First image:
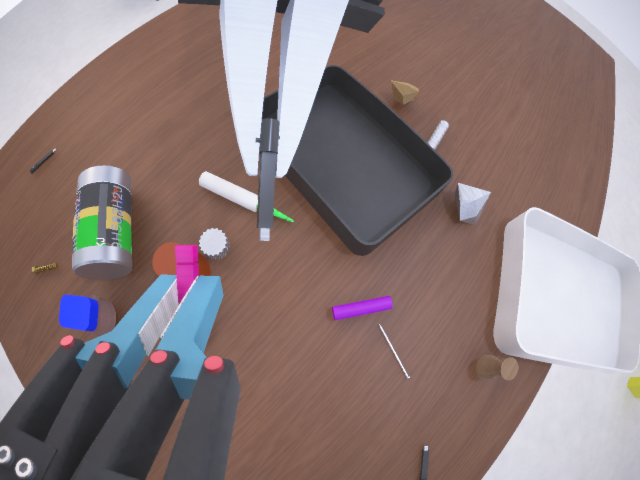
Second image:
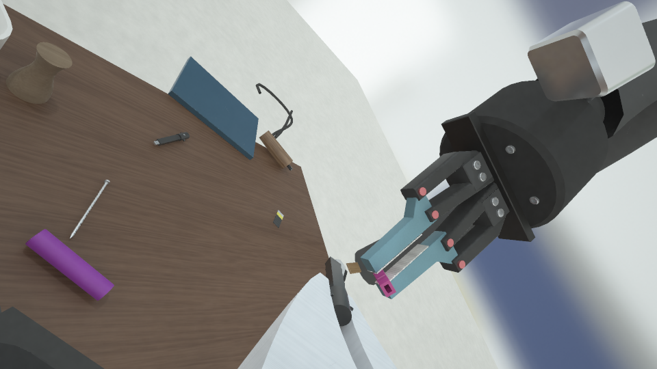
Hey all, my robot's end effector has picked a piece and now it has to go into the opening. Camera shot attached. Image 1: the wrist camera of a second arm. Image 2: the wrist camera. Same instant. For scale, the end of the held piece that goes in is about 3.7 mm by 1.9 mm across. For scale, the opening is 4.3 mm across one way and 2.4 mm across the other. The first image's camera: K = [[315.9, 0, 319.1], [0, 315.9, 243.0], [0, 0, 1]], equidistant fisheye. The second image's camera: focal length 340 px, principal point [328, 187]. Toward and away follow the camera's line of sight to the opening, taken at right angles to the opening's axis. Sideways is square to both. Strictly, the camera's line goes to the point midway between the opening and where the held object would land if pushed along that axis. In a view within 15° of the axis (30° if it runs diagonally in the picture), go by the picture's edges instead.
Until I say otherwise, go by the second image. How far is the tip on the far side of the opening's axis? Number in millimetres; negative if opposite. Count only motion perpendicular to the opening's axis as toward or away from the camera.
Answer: -25

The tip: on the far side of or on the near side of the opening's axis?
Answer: Near side

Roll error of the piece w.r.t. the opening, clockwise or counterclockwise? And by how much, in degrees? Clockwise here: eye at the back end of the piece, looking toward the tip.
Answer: Can't tell exactly from this view: probably between 6° counterclockwise and 36° counterclockwise. I'd look again from closer, or from another side.

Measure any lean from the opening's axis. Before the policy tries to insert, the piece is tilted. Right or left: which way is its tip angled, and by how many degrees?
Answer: Right, 3 degrees

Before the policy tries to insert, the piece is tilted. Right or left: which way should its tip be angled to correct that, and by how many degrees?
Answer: Left, 3 degrees

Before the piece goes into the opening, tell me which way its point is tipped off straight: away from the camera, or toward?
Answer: Away

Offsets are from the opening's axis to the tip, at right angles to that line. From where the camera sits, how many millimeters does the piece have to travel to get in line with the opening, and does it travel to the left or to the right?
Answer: 18 mm, to the right

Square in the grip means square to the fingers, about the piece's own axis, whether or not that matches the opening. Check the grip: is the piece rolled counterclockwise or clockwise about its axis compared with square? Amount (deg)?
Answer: Can't tell exactly from this view: somewhere between 16° clockwise and 14° counterclockwise. A closer look or another angle would help.

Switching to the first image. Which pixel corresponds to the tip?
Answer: [264, 240]

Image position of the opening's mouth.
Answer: [186, 245]

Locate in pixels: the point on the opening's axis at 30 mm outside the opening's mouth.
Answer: [186, 164]

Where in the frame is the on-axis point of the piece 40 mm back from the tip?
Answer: [268, 143]

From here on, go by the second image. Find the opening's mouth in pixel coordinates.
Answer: [388, 288]

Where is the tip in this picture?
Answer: [332, 259]

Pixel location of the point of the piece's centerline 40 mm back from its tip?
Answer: [337, 301]

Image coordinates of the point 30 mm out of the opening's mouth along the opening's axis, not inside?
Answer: [408, 322]

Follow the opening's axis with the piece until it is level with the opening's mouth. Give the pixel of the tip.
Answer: [332, 259]

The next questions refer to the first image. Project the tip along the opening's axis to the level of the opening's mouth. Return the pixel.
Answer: [264, 242]

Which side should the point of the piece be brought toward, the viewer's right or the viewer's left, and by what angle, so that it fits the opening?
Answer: The viewer's right, 3°

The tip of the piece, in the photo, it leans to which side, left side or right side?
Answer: left
